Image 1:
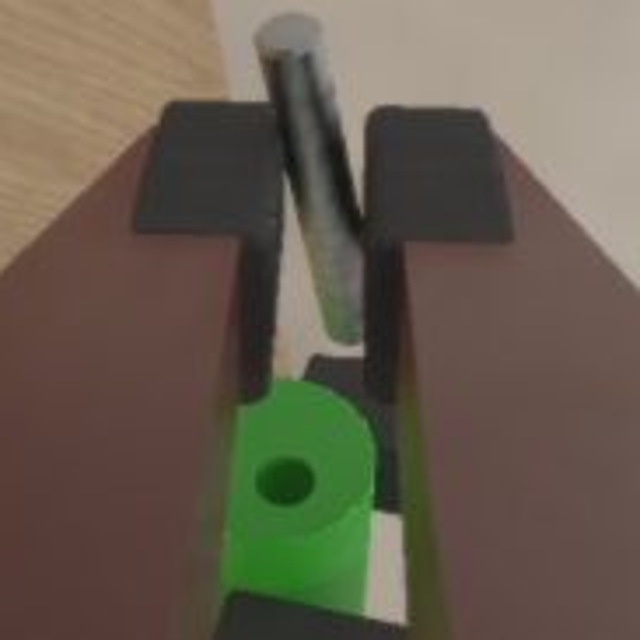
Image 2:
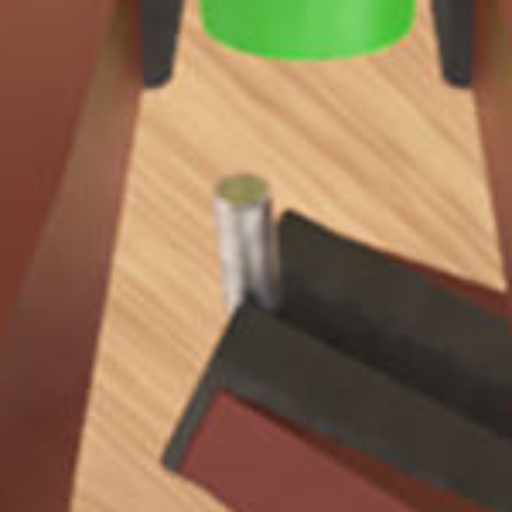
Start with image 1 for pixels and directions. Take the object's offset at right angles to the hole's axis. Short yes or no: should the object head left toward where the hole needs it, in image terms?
Yes

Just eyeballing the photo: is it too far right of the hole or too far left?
It's too far right.

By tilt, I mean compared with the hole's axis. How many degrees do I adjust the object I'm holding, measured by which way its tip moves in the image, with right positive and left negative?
-10°

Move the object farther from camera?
No

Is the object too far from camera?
Yes

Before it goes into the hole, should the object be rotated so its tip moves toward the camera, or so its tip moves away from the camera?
It should be rotated so its tip moves toward the camera.

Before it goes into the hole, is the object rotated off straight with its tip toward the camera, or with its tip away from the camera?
It's rotated with its tip away from the camera.
